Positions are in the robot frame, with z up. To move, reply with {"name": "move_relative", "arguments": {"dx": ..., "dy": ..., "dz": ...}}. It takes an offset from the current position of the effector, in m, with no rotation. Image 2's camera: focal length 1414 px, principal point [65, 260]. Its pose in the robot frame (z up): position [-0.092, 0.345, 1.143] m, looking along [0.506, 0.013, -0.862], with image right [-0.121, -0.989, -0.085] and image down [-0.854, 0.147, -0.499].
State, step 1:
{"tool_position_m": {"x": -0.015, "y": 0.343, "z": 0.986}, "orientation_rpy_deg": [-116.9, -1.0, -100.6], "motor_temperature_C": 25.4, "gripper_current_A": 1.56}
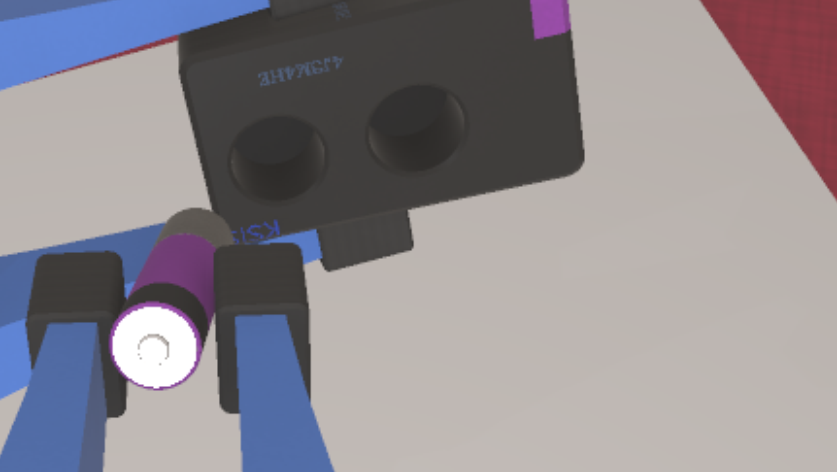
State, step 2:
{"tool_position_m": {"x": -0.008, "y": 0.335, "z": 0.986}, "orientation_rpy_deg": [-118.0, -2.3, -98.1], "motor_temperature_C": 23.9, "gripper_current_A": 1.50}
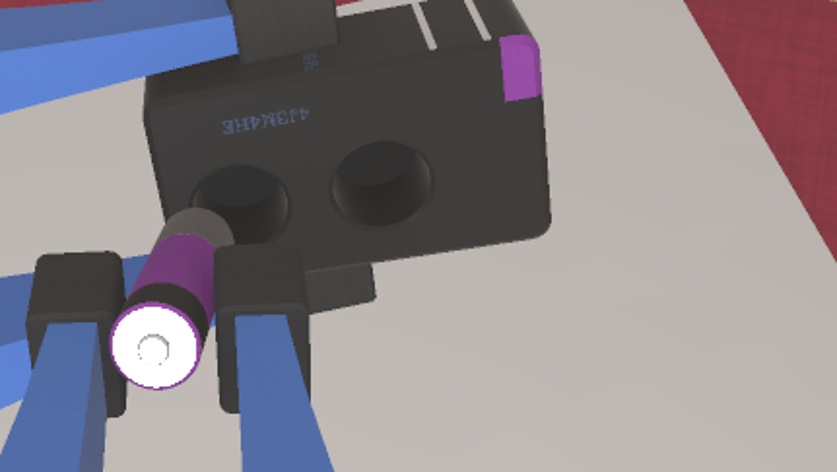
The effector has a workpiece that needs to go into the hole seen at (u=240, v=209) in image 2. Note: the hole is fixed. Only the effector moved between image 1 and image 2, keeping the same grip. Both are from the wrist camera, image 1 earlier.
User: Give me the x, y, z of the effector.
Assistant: {"x": -0.008, "y": 0.335, "z": 0.986}
